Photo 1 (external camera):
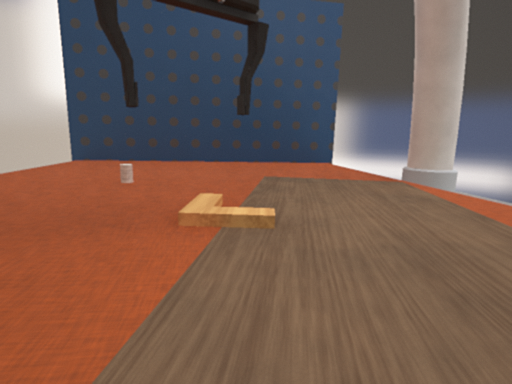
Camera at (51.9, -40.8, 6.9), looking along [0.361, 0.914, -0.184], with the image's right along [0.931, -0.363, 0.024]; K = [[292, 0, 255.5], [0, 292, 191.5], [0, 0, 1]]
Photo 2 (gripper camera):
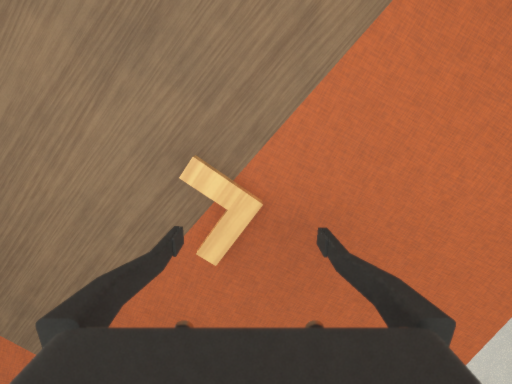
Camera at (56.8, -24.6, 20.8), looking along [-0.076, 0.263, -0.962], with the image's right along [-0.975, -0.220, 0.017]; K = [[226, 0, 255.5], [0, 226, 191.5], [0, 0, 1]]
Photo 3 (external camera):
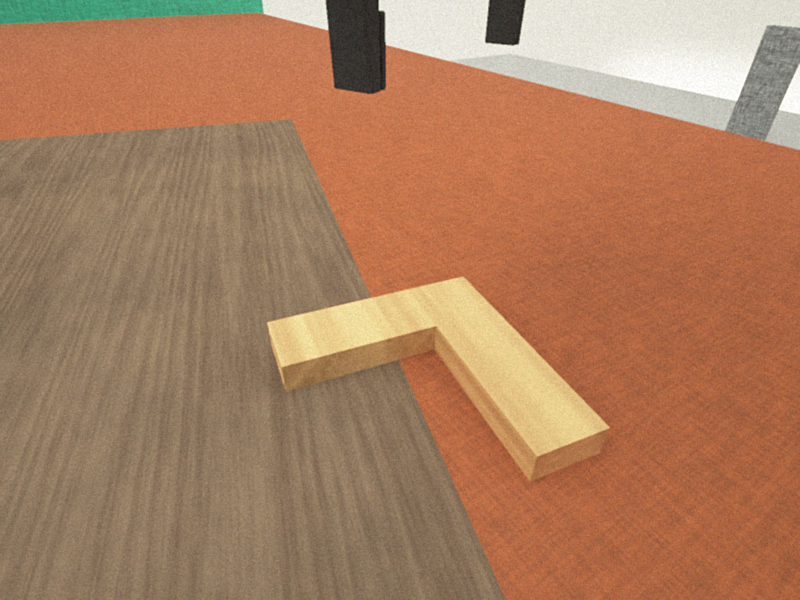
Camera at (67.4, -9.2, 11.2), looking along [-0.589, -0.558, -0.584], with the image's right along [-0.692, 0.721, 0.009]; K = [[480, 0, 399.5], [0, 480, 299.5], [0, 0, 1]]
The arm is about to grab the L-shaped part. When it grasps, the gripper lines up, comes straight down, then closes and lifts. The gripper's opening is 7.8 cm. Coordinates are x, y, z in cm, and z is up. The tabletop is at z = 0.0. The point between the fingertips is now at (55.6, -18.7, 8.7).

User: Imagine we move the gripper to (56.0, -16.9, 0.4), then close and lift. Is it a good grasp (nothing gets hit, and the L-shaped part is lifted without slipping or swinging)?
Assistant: Yes

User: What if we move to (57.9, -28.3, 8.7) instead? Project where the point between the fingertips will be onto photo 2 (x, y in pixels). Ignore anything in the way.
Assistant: (246, 42)

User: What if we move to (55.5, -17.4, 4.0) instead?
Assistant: (247, 222)
